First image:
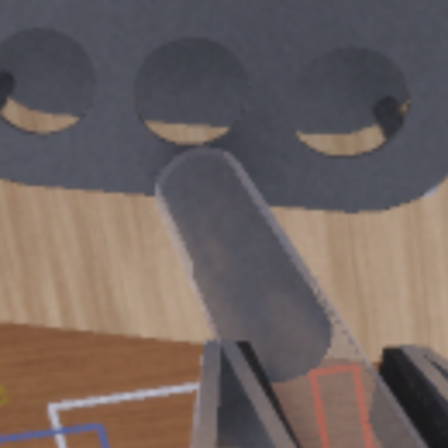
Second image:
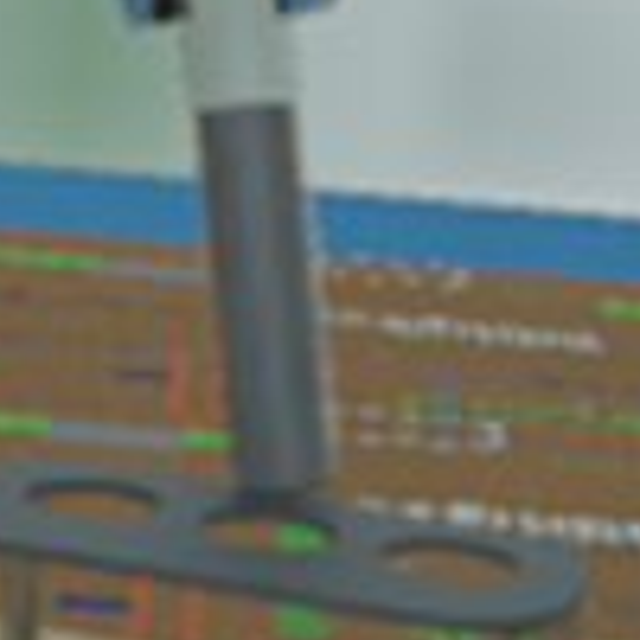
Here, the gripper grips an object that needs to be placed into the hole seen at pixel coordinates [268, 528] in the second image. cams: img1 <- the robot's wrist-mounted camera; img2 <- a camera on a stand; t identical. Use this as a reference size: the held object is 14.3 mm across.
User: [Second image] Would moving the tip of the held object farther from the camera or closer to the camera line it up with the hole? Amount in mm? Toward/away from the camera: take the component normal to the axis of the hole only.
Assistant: Closer, 15 mm

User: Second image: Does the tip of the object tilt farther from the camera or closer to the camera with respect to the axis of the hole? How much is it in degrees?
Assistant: Closer, 3.3 degrees

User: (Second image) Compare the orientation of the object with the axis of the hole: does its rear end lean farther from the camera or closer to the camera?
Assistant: Farther

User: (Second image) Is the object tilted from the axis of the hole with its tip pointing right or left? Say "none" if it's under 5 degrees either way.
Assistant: Right

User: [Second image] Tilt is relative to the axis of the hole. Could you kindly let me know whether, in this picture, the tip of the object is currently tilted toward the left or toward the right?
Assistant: The tip is tilted toward the right.
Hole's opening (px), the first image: (190, 93)
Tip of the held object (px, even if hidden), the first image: (199, 188)
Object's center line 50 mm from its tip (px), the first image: (284, 346)
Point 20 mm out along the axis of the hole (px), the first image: (189, 134)
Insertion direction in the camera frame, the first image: [0.20, -0.40, 0.90]
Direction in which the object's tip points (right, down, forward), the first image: [0.01, -0.41, 0.91]
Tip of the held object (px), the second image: (283, 486)
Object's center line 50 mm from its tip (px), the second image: (243, 91)
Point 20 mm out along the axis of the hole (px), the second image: (282, 368)
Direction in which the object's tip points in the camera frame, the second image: [0.10, 0.98, 0.15]
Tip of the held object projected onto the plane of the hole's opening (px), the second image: (282, 496)
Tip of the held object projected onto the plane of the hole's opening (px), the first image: (199, 185)
